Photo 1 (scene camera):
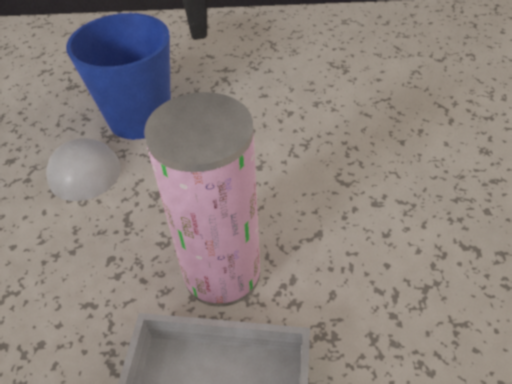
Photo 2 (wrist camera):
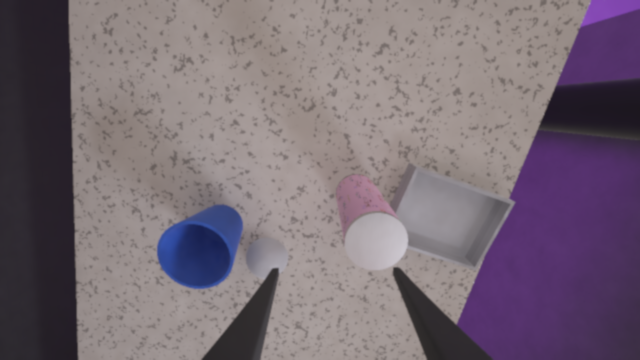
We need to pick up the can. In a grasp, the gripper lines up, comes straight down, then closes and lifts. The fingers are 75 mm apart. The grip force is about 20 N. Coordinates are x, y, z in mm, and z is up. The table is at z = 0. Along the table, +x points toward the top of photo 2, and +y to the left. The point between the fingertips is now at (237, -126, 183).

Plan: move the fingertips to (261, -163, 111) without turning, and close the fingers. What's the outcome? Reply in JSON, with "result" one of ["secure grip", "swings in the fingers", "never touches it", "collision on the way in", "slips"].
{"result": "slips"}

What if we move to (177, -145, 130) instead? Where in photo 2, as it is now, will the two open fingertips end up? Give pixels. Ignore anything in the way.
(311, 294) and (393, 293)

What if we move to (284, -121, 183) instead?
(267, 203) and (389, 202)

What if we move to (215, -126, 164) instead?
(283, 281) and (384, 281)

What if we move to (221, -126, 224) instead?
(268, 343) and (411, 342)
